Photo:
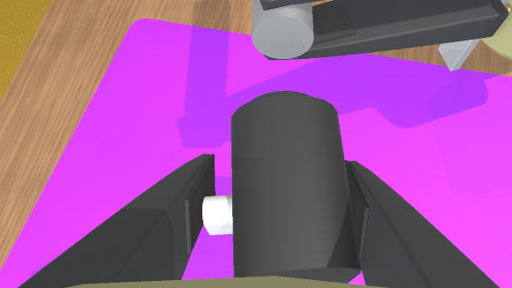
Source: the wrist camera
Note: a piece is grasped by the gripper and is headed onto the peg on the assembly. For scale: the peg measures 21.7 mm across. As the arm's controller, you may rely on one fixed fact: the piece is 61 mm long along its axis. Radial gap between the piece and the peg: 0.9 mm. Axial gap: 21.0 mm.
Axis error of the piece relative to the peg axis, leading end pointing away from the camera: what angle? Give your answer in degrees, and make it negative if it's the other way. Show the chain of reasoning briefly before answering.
Leading end at (282, 114)
50 mm back along its center line: (293, 248)
If it were straight, that would be at (283, 250)
The difference has a component of 1.1 px towards the camera
At about 0.55 px/mm, that's 1.1 / 0.55 = 2.0 mm
Its back end leans asin(2.0 / 50) = 2° that way, so its leading end points away from the camera
Answer: +2
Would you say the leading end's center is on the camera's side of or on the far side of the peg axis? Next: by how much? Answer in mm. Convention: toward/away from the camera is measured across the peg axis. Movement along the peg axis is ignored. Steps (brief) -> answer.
Leading end at (282, 114), peg at (282, 39)
Gap along the axis ≈ 21.0 mm
Pushed straight on, it lands at (281, 67)
Its miss has a component of 28.1 px away from the camera
Scale that way ≈ 1.77 px/mm
Offset = 28.1 / 1.77 = 15.9 mm
Answer: Far side, 15.9 mm
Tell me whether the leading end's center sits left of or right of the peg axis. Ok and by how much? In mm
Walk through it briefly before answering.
Leading end at (282, 114), peg at (282, 39)
Gap along the axis ≈ 21.0 mm
Pushed straight on, it lands at (281, 67)
Its miss has a component of 1.6 px left
Scale that way ≈ 2.69 px/mm
Offset = 1.6 / 2.69 = 0.6 mm
Answer: Left, 0.6 mm
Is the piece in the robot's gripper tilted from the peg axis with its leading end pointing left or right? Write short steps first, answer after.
Leading end at (282, 114)
50 mm back along its center line: (293, 248)
If it were straight, that would be at (283, 250)
The difference has a component of 9.3 px right
At about 3.11 px/mm, that's 9.3 / 3.11 = 3.0 mm
Its back end leans asin(3.0 / 50) = 3° that way, so its leading end points left
Answer: Left
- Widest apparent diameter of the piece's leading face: 81 px
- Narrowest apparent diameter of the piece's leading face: 44 px
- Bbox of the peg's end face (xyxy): [252, 16, 313, 58]
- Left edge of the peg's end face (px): (252, 39)
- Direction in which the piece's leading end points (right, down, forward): [-0.09, -0.91, 0.40]
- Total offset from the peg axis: 15.9 mm
